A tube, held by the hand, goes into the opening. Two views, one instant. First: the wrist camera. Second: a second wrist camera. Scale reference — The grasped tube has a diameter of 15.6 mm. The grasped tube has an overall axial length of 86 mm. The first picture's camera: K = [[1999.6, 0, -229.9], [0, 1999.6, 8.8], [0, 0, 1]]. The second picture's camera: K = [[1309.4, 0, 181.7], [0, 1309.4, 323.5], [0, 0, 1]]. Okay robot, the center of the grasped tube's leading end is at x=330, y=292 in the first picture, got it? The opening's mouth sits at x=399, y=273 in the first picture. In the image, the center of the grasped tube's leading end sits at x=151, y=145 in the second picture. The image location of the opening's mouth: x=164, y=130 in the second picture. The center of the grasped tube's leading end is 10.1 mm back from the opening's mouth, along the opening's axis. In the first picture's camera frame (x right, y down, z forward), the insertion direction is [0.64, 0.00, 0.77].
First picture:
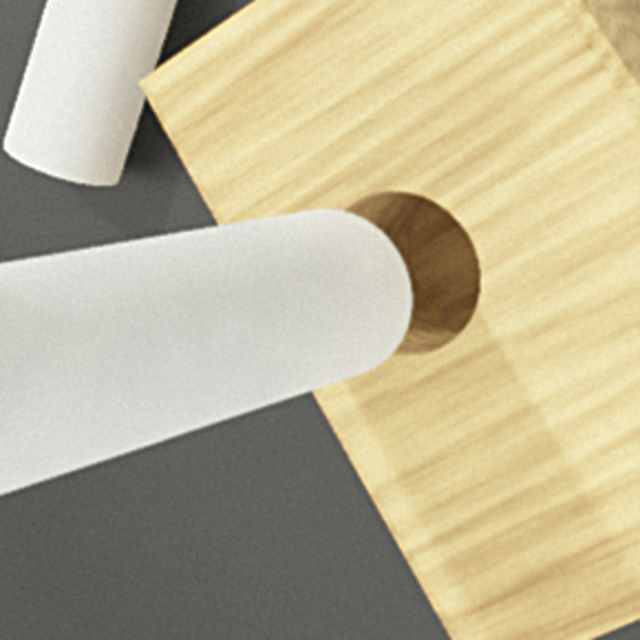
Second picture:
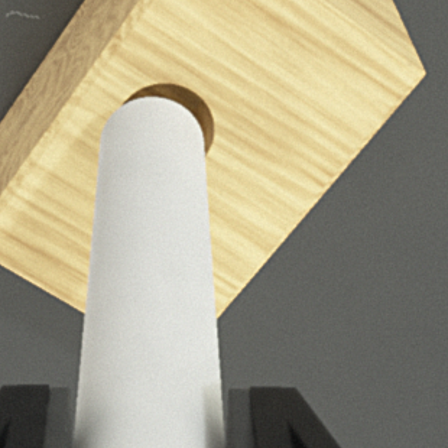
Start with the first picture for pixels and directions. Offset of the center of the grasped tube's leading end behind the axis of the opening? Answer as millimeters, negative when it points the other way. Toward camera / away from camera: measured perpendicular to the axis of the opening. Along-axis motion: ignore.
2.8
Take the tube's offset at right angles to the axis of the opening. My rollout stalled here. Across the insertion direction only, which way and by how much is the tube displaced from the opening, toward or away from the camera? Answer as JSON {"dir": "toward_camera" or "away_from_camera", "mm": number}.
{"dir": "away_from_camera", "mm": 2.8}
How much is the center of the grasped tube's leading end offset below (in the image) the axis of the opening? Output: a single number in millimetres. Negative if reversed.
0.2
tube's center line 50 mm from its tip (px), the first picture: x=49, y=363
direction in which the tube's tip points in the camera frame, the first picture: [0.64, 0.00, 0.77]
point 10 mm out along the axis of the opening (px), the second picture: x=164, y=157
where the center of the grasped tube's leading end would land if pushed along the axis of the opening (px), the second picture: x=152, y=118
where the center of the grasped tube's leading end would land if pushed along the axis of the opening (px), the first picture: x=373, y=281
